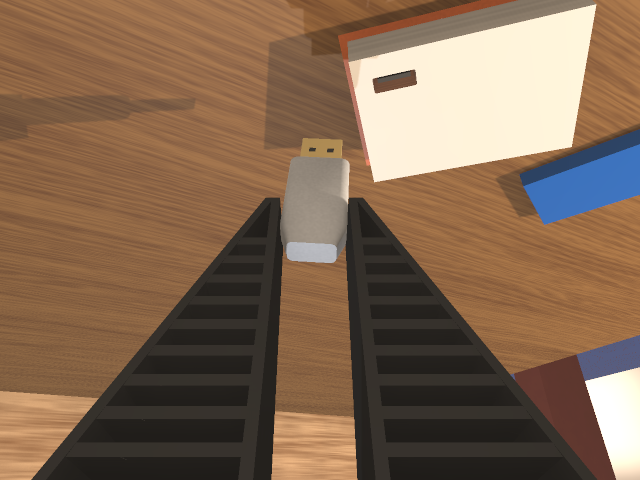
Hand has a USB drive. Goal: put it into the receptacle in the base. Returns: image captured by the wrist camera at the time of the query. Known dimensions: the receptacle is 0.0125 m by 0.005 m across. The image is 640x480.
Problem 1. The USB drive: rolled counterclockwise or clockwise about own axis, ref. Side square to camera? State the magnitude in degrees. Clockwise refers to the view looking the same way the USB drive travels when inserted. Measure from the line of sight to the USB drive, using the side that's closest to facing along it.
4.1° counterclockwise
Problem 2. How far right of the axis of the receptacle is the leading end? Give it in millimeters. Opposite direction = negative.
-22.6
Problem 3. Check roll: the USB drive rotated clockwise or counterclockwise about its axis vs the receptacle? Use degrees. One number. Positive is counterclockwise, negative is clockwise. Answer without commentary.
-14.6
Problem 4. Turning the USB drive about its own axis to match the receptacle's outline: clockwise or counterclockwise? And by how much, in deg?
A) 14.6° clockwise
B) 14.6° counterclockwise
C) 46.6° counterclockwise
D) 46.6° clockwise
B
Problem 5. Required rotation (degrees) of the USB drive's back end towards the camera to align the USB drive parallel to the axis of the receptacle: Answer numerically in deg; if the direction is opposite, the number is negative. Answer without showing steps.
0.7
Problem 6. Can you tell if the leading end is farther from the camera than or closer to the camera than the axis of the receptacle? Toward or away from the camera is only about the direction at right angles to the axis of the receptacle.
Farther
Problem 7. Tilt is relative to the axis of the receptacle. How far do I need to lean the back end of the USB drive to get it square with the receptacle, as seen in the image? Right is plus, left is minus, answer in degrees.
2.8°
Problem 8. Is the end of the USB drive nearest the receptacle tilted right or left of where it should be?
right
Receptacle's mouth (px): (394, 81)
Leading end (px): (322, 144)
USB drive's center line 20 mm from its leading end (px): (318, 188)
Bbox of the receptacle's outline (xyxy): [372, 69, 417, 93]
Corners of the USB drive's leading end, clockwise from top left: (302, 137), (342, 139), (341, 151), (303, 149)
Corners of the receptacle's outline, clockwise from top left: (372, 78), (415, 69), (417, 84), (374, 93)
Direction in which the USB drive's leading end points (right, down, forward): [0.07, -0.75, 0.66]
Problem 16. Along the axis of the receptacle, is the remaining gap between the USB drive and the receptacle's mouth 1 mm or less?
No
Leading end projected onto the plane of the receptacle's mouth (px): (323, 126)
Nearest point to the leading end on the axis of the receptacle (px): (397, 98)
